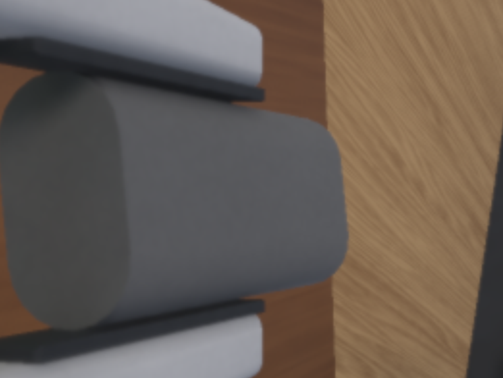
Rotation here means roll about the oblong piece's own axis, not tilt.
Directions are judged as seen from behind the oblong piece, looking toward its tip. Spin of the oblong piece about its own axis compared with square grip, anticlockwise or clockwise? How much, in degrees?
6 deg anticlockwise

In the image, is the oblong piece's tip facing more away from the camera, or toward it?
Away

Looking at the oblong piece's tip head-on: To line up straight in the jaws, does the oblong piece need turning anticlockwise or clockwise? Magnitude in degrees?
6 deg anticlockwise

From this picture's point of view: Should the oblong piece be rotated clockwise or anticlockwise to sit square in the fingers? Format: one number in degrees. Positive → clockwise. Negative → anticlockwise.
+6

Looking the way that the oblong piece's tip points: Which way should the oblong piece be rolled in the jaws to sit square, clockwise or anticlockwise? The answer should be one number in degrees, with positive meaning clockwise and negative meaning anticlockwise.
+6
